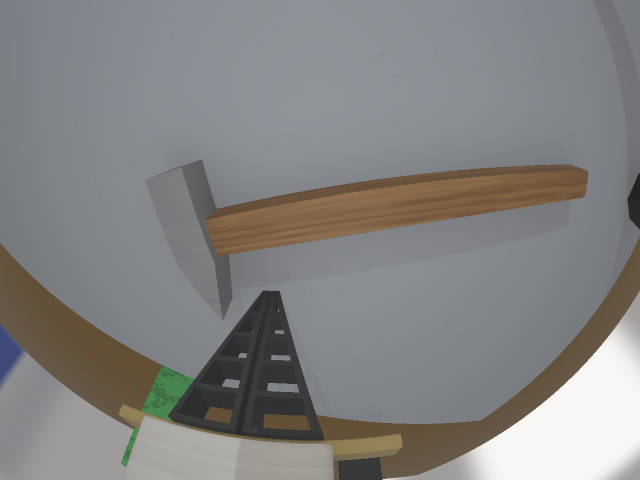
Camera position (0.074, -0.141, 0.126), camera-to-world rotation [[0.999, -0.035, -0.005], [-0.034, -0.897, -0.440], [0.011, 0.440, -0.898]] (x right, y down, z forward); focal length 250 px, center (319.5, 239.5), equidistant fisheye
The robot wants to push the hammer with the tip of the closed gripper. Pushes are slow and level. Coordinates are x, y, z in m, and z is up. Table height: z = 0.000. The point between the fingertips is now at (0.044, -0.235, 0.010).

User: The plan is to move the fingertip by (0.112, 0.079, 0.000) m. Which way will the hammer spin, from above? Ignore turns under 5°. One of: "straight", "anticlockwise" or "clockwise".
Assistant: anticlockwise
